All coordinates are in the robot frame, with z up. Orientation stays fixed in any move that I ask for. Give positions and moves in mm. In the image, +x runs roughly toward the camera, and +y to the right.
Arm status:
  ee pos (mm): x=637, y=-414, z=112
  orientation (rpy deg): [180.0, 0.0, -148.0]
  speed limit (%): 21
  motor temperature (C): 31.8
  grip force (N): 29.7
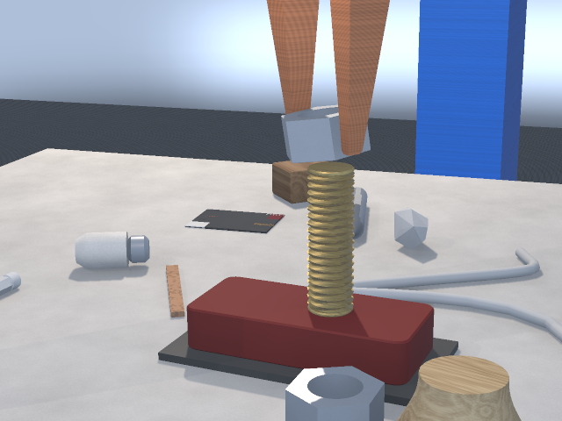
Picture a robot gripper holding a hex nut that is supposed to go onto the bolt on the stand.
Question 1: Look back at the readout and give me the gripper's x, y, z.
x=637, y=-414, z=112
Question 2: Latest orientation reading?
[180.0, 0.0, -148.0]
